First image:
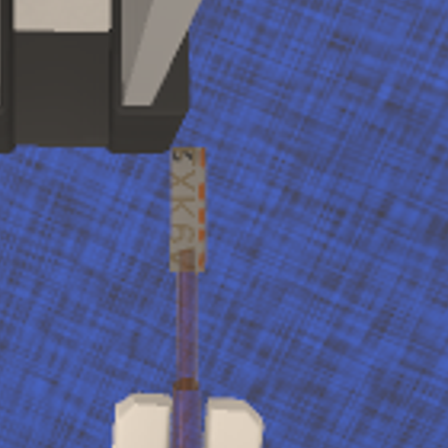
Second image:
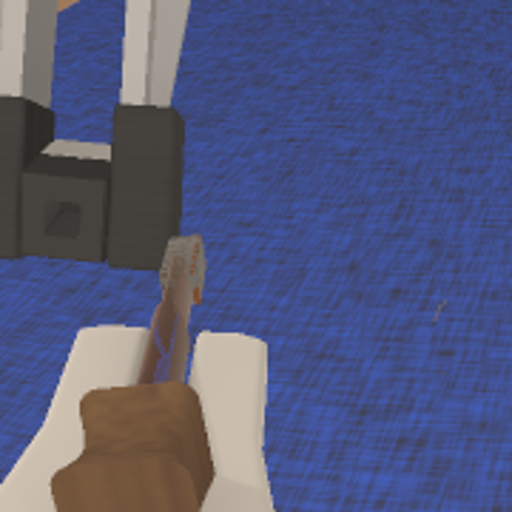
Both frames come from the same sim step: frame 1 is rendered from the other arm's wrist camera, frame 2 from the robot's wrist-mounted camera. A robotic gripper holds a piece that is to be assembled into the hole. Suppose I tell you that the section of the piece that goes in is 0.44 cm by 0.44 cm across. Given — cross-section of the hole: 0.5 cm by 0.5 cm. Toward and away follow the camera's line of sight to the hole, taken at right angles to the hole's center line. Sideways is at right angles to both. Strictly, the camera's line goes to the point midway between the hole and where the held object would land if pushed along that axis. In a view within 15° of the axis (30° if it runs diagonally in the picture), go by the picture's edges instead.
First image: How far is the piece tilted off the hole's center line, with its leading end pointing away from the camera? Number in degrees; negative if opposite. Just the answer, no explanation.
0
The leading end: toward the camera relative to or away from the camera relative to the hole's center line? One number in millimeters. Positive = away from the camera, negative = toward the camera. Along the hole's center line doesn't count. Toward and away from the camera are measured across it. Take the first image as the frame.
4.3
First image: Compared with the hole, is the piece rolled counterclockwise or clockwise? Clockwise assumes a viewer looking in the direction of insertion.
counterclockwise
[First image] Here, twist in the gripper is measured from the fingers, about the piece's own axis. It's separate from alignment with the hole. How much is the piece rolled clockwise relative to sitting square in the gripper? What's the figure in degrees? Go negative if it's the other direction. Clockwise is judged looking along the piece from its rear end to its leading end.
-10
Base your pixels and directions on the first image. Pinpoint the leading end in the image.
(189, 147)
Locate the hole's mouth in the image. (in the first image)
(60, 145)
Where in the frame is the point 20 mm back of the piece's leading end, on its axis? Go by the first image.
(187, 298)
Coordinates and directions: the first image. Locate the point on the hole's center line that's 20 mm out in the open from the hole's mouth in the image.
(58, 299)
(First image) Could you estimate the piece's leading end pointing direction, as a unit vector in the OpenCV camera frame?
[0.01, -1.00, -0.02]
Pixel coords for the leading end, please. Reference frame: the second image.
(187, 251)
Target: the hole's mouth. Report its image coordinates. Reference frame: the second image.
(62, 219)
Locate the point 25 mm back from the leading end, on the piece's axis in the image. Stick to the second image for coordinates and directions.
(175, 313)
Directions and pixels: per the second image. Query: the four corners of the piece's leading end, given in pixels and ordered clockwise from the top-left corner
(168, 237), (201, 233), (206, 264), (174, 268)
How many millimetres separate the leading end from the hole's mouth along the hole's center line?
0.2 mm
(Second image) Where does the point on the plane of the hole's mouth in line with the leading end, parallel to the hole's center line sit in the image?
(187, 250)
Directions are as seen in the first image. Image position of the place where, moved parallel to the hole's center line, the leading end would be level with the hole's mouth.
(189, 146)
